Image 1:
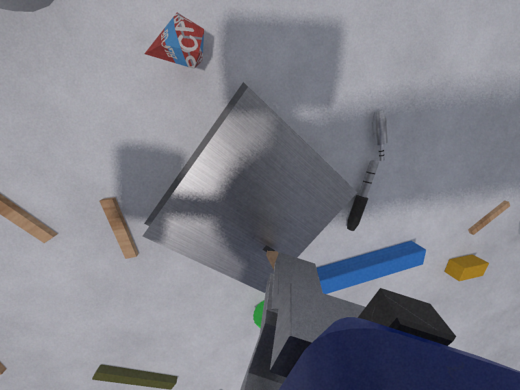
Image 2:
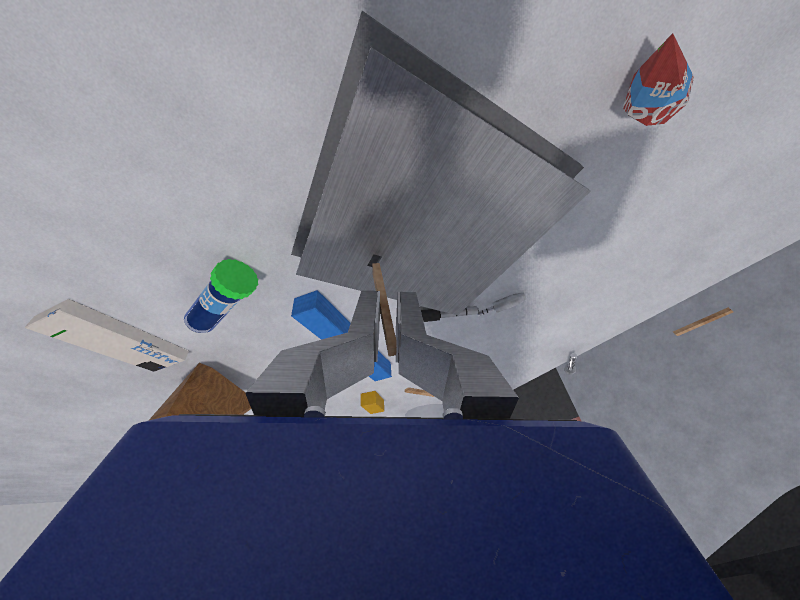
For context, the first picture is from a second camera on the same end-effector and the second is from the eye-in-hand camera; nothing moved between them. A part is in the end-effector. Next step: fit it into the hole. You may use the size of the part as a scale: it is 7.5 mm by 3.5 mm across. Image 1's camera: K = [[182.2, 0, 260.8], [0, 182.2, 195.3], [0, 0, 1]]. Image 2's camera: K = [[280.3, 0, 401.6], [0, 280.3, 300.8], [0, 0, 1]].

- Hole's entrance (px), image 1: (268, 250)
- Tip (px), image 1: (271, 253)
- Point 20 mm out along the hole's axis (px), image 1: (276, 270)
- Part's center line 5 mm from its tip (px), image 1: (274, 257)
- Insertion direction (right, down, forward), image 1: [-0.19, -0.35, 0.92]
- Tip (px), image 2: (375, 268)
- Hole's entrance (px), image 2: (374, 261)
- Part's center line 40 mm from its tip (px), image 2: (390, 339)
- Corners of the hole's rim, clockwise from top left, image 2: (373, 254), (382, 256), (375, 268), (367, 265)
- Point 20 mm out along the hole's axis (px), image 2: (376, 291)
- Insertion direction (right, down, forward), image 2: [-0.10, -0.78, 0.62]
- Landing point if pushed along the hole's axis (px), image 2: (375, 262)
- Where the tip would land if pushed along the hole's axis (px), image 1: (270, 249)

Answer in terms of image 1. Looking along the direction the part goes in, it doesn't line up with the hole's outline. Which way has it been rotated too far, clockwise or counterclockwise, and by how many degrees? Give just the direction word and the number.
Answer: counterclockwise 24

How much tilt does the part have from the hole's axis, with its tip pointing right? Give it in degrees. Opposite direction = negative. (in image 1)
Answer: -6

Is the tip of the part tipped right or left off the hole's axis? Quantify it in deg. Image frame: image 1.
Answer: Left, 6°

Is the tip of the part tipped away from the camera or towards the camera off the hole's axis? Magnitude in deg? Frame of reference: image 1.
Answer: Away, 3°

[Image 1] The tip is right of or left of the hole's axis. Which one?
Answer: Right
